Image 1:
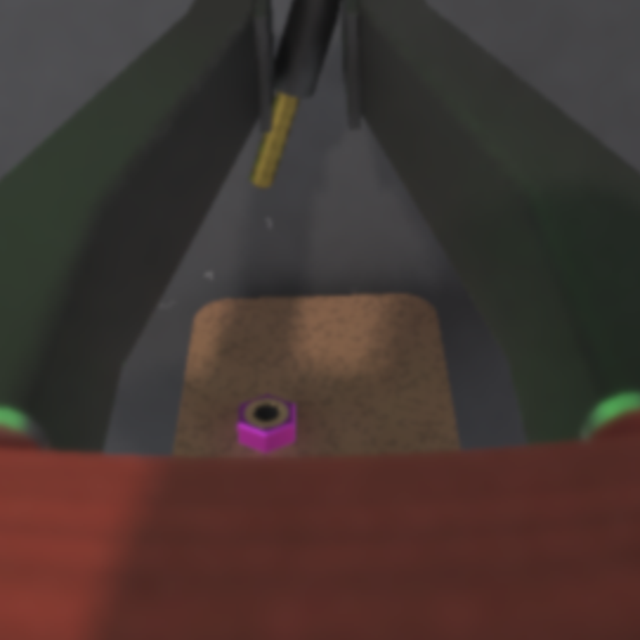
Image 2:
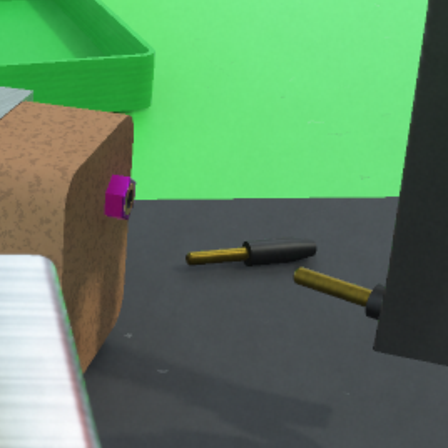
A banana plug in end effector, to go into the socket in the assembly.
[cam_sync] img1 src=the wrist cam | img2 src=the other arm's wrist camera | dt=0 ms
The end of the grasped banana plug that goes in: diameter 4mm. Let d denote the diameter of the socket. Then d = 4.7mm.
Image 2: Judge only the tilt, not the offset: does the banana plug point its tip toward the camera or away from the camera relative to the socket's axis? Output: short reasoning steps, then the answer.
If it were straight, the banana plug would be seen about 85° from end-on
It's seen about 69° from end-on
Its tail end leans 85 - 69 = 16° toward the camera, so its tip points away from the camera
Final answer: Away
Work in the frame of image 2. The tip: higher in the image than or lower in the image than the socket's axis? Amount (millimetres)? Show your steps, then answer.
Tip at [296, 274], socket at [129, 199]
Gap along the axis ≈ 39.3 mm
Pushed straight in, it lands at [126, 243]
Its miss has a component of 44.5 px down in the image
Scale that way ≈ 4.24 px/mm
Offset = 44.5 / 4.24 = 10.5 mm
Final answer: Lower, 10.5 mm
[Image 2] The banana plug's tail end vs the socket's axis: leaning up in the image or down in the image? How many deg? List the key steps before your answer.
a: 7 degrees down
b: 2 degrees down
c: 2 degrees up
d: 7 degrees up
Tip at [296, 274]
10 mm back along its center line: [338, 288]
If it were straight, that would be at [342, 282]
The difference has a component of 6.1 px down in the image
At about 4.54 px/mm, that's 6.1 / 4.54 = 1.3 mm
Its tail end leans asin(1.3 / 10) = 7° that way, so its tip points up in the image
Final answer: a
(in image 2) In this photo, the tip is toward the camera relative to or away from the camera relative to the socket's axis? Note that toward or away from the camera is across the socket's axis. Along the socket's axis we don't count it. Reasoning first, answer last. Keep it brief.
Image 2: tip at [296, 274], socket at [129, 199]
Image 1: tip at [260, 183], socket at [266, 413]
Let g be the gap along the axis, d the offset away from image 2's camera, and s the offset downward in image 2
s ≈ 10.5 mm
In image 2 it looks 39.4 mm out along the axis: 0.97 g + 0.24 d - 0.01 s = 39.4
In image 1 it looks 0.7 mm across the axis (right is positive): -0.87 d + 0.5 s = 0.7
Solving: g = 39.4 mm, d = 5.2 mm
Final answer: Away
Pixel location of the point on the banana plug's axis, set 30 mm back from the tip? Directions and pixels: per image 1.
[312, 16]
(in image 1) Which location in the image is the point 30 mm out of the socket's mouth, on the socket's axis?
[260, 271]
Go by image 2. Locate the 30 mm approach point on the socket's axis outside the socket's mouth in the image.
[260, 220]
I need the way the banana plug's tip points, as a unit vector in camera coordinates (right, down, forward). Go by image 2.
[-0.73, -0.31, 0.61]
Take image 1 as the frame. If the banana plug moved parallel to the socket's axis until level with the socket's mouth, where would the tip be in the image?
[268, 370]
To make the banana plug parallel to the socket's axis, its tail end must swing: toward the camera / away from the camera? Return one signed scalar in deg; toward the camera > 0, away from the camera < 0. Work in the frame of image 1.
-1
